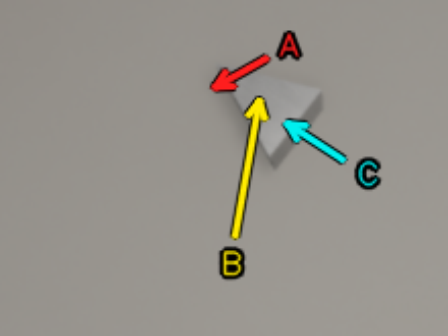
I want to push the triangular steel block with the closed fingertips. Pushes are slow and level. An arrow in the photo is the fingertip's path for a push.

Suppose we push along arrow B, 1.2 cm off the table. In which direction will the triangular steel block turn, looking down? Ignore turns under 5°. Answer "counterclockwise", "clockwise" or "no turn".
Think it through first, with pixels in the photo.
The push goes from [235, 235] to [259, 100].
In the photo, it goes mostly up.
The center of mass is at [271, 112].
The push's line passes left of the center of mass.
Pushing up, left of the center of mass, turns it clockwise.
Answer: clockwise
